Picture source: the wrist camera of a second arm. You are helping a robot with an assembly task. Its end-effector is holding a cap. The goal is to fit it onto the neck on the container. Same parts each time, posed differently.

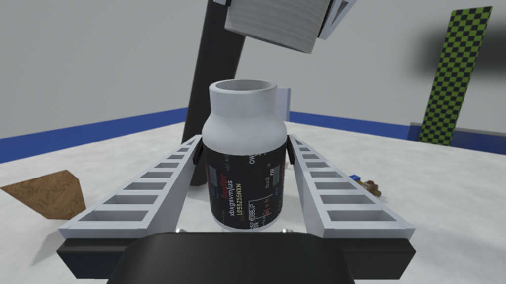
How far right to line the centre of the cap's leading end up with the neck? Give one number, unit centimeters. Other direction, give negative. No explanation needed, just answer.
-1.4

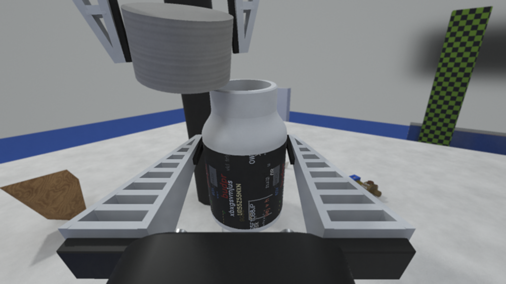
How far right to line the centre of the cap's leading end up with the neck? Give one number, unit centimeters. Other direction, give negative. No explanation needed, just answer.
3.2

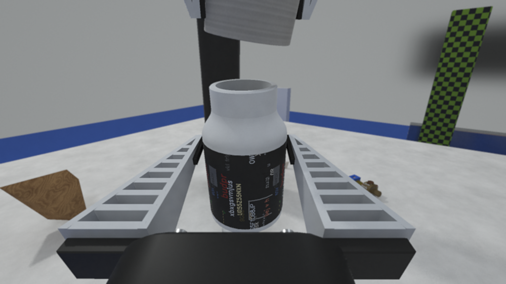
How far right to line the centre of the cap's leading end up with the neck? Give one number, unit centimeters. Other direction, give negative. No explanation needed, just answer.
-0.3

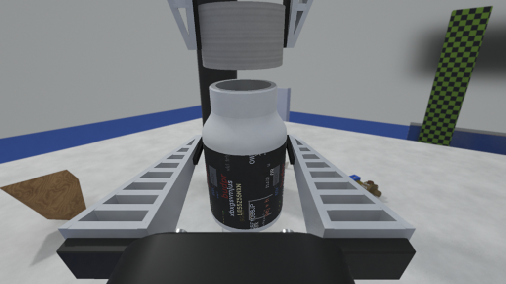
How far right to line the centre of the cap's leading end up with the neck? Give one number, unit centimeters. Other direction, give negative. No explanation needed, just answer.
0.0

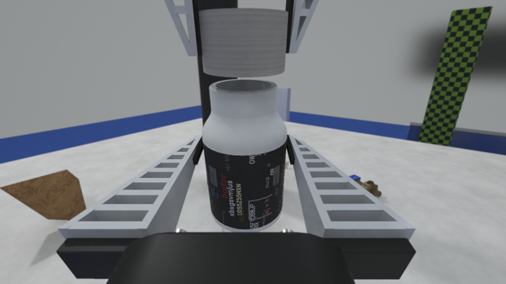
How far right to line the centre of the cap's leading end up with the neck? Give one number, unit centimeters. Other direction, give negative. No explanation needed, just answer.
-0.1

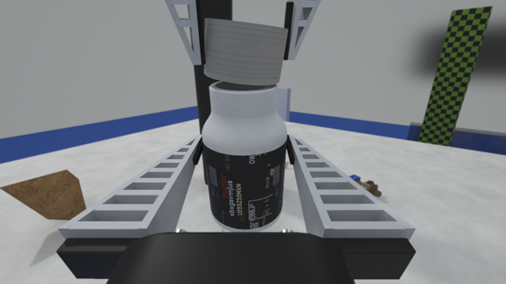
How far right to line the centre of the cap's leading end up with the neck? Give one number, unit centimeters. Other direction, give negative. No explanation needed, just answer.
0.1

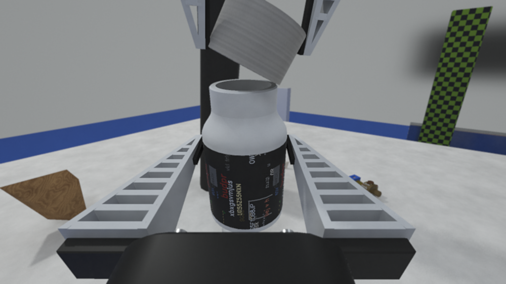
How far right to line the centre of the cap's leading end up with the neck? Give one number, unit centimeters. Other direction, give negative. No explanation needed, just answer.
-0.1

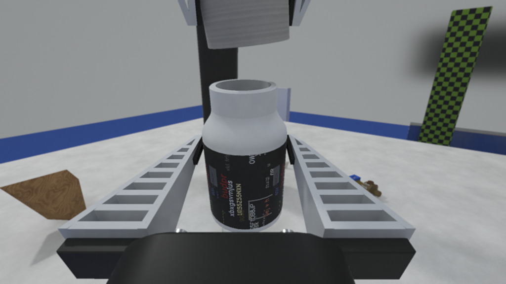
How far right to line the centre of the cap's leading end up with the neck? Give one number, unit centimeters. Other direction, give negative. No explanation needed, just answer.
-0.4
